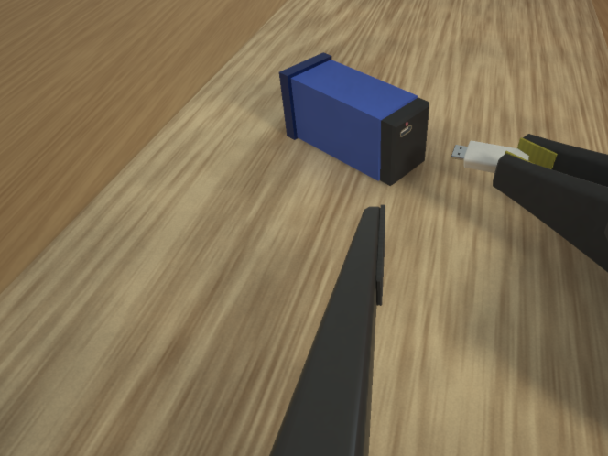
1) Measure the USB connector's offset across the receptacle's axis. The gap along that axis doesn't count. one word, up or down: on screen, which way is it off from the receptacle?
up
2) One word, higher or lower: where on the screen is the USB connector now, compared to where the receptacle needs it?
higher
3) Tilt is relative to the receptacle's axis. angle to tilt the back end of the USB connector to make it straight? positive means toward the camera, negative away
+10.9°
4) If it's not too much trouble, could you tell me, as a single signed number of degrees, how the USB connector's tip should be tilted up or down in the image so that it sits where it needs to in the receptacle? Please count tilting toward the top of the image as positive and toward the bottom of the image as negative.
+14.0°
